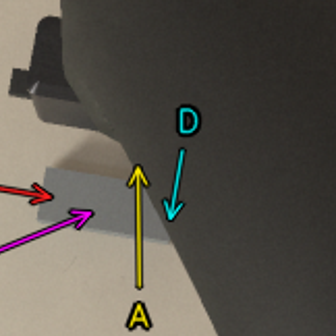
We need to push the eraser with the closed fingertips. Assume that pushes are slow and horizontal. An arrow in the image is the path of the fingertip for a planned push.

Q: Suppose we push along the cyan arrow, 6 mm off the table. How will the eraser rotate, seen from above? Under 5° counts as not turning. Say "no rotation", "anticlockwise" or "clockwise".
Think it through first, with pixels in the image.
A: The push goes from [182, 150] to [170, 218].
In the image, it goes mostly down.
The center of mass is at [108, 206].
The push's line passes right of the center of mass.
Pushing down, right of the center of mass, turns it clockwise.
Answer: clockwise
